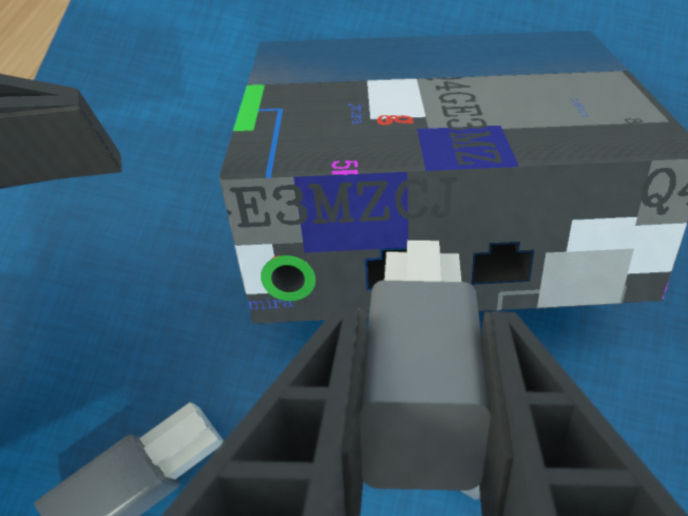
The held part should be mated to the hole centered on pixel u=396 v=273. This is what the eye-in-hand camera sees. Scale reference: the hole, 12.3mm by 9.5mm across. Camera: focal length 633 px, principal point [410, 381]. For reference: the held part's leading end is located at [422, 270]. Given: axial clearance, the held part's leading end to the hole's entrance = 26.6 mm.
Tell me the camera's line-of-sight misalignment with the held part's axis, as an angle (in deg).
30
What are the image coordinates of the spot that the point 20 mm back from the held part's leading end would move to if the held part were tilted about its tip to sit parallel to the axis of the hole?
[434, 349]
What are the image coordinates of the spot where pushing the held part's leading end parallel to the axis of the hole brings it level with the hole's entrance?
[409, 193]
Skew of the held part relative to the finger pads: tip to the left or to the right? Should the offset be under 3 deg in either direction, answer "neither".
neither
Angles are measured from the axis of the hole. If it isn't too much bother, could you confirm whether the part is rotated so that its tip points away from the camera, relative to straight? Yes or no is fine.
Yes
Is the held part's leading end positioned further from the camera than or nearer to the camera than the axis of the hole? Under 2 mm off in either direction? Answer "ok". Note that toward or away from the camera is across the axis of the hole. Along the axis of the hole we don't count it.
Nearer
